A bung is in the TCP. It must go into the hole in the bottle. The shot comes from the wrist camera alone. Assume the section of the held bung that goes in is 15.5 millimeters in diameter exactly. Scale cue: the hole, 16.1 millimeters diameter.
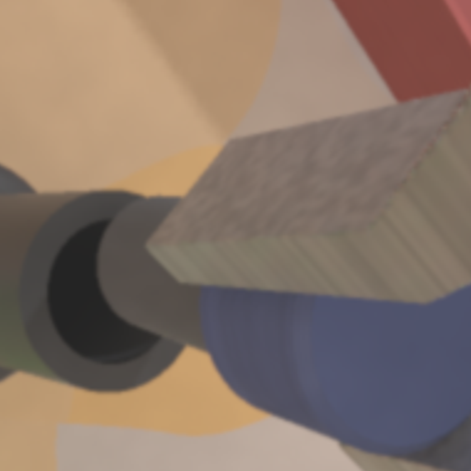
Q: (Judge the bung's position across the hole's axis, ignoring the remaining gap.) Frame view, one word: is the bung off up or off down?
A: up
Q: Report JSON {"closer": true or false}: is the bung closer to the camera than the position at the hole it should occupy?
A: {"closer": false}
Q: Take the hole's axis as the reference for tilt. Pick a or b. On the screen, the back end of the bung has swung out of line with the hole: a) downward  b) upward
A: a
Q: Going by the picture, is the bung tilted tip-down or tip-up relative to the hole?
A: tip-up
